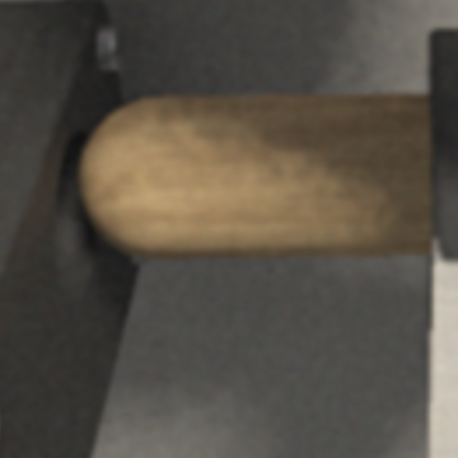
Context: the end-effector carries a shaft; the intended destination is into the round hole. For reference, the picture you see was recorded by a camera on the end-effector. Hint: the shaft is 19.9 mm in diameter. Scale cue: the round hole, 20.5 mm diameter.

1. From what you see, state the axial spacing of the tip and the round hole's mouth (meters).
0.0002
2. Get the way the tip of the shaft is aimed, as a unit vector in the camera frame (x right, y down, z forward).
[-1.00, 0.02, -0.01]
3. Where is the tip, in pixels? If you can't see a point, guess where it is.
[83, 179]
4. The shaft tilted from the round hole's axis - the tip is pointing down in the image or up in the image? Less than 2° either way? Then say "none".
none
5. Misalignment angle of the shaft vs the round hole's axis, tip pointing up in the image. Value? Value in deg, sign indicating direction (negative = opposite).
-0.4
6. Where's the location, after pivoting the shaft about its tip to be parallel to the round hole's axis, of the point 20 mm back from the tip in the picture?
[245, 177]
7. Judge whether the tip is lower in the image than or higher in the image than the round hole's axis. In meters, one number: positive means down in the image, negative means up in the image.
-0.0043
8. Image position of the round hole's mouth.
[78, 214]
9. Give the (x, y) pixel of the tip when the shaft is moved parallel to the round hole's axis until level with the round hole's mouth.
[81, 179]
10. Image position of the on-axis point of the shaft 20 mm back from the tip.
[245, 176]
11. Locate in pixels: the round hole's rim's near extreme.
[54, 216]
